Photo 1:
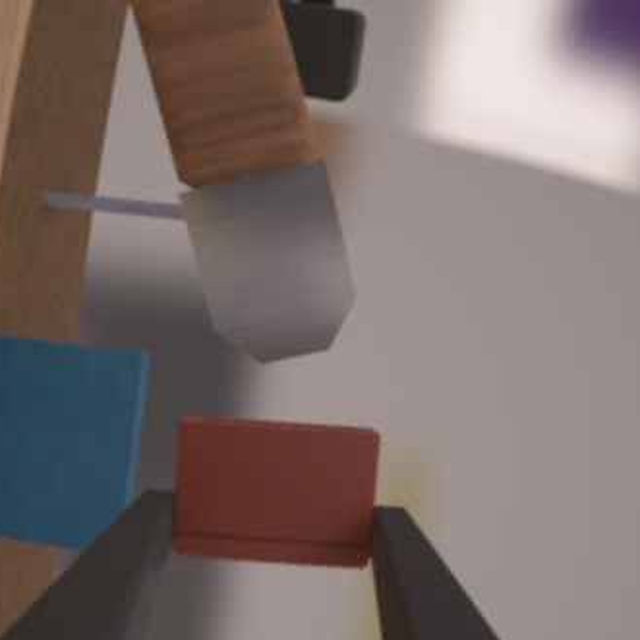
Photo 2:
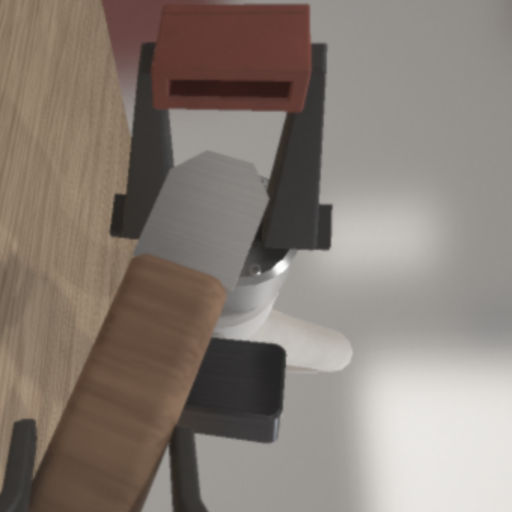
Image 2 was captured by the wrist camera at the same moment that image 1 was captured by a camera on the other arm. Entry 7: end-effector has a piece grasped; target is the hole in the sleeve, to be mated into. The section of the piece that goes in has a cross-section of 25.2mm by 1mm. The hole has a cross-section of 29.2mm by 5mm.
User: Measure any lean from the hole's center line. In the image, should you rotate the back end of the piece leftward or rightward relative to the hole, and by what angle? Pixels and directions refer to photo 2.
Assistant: Rightward, 16°
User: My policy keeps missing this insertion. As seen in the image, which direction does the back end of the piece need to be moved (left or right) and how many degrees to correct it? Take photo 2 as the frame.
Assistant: Right, 16 degrees
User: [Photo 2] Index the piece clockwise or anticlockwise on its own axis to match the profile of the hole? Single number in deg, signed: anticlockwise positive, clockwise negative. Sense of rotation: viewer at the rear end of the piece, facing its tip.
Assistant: 1
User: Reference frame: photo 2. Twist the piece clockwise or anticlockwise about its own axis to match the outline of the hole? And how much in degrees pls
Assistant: 1 deg anticlockwise
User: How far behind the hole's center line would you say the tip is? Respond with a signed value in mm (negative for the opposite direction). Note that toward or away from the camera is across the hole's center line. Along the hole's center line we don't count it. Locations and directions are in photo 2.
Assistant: 10
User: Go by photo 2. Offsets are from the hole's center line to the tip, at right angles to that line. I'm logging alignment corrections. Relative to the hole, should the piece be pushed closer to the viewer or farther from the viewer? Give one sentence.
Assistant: It should be pushed closer to the viewer.
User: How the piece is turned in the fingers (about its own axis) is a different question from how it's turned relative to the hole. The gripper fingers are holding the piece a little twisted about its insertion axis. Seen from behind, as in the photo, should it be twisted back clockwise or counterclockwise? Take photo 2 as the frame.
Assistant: Clockwise
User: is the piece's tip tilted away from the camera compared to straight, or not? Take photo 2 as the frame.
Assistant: no
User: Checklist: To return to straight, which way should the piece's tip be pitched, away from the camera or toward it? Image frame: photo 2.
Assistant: The tip should be pitched 13° away from the camera.
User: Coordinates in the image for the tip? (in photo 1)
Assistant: [295, 356]
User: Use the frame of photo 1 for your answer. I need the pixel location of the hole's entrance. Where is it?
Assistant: [280, 424]
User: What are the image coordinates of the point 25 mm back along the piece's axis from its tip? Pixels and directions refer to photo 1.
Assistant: [261, 217]
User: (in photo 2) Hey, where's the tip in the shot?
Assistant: [230, 157]
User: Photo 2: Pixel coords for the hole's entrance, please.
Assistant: [227, 90]
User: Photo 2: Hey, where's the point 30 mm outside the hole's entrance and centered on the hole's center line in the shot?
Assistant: [219, 182]
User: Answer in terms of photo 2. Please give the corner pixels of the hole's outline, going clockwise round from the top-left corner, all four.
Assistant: [168, 81], [290, 82], [287, 99], [168, 97]
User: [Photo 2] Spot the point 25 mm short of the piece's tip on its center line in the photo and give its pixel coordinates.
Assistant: [193, 244]
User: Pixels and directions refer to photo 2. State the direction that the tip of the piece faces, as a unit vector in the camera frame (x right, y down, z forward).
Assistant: [0.40, -0.89, 0.22]
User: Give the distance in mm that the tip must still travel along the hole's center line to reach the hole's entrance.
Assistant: 13 mm
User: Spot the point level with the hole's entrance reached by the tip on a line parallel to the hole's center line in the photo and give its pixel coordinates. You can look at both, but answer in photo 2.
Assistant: [232, 120]
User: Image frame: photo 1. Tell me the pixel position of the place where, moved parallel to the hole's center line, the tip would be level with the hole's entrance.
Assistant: [290, 429]
